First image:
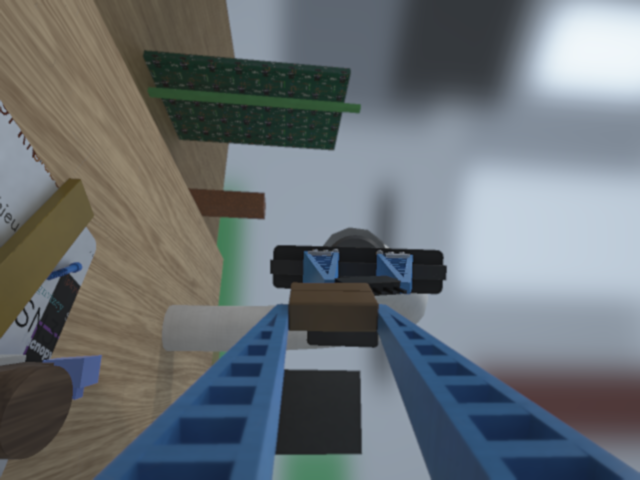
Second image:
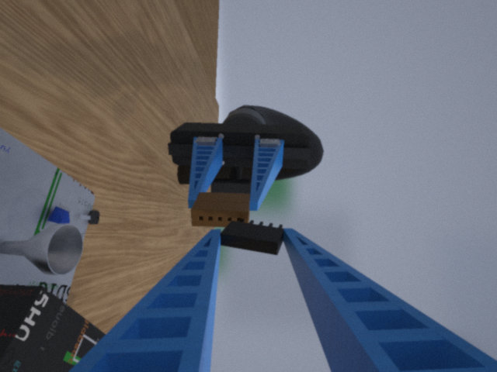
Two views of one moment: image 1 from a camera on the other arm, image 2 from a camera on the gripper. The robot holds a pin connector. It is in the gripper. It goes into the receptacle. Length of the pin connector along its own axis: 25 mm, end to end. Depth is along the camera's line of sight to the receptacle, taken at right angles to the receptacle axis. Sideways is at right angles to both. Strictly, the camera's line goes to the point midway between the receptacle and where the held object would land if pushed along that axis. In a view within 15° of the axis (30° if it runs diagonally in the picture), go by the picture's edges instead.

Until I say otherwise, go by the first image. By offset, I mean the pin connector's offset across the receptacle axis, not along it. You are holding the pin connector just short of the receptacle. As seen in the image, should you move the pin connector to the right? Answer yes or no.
No
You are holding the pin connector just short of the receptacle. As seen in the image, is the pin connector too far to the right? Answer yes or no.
Yes
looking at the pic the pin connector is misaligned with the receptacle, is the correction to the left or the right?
to the left
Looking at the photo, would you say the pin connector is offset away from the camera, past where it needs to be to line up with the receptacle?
Yes
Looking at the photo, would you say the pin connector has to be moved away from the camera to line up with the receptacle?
No
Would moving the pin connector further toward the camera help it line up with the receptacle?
Yes
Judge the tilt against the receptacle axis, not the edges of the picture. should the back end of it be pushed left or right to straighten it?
right
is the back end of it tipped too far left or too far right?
left
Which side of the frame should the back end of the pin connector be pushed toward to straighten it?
Right
